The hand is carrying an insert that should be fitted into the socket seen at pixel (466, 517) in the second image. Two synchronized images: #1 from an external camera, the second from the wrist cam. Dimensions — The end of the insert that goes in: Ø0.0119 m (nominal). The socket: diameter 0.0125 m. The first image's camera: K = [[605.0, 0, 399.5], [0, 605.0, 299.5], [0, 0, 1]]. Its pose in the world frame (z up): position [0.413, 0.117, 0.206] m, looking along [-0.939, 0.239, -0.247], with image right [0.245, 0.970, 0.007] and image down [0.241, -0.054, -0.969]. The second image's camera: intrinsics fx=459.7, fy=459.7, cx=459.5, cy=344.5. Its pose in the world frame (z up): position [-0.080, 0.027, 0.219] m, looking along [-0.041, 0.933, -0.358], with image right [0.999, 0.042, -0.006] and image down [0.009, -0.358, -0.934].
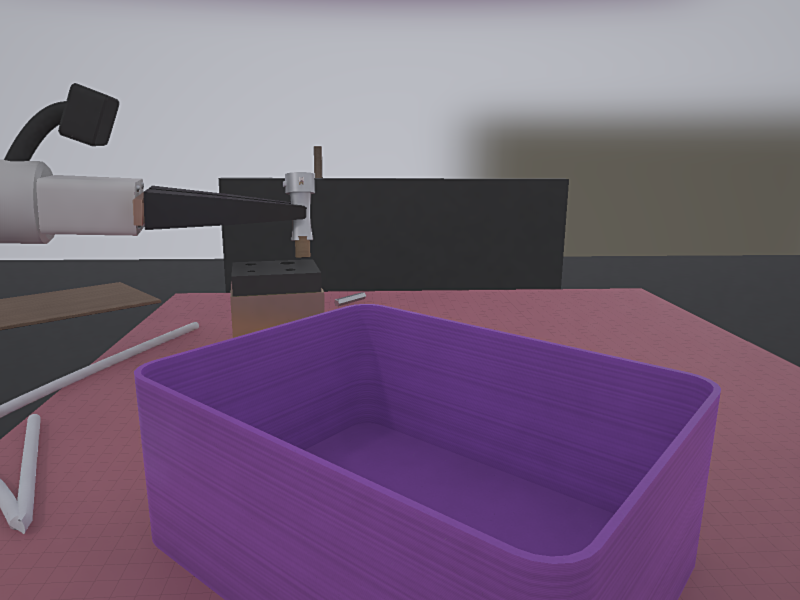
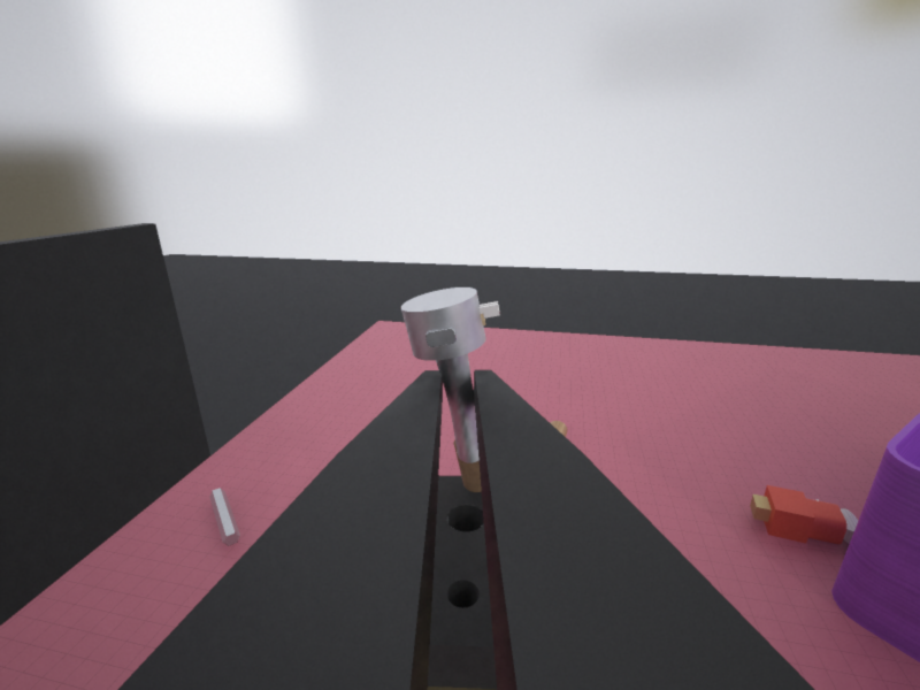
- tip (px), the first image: (303, 257)
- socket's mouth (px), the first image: (287, 262)
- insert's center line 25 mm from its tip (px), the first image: (301, 226)
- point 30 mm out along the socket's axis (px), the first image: (286, 226)
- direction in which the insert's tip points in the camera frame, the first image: [0.03, 1.00, 0.06]
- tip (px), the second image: (480, 481)
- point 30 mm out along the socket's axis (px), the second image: (466, 439)
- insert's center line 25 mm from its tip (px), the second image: (466, 419)
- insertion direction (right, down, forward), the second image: [0.01, 0.93, 0.36]
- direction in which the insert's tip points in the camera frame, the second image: [0.20, 0.92, 0.34]
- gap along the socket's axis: 5.0 mm
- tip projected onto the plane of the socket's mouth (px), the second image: (480, 493)
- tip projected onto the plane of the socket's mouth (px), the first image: (303, 263)
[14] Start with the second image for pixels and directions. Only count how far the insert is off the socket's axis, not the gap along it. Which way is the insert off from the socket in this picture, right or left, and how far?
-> Right, 4.7 mm
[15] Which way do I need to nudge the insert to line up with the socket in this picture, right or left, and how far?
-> Left, 4.7 mm
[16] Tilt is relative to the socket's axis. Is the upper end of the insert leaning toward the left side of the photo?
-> Yes
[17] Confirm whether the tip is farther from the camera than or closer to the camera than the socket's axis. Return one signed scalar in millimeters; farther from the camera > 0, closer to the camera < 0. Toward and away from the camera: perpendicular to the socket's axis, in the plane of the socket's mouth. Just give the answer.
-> 12.3
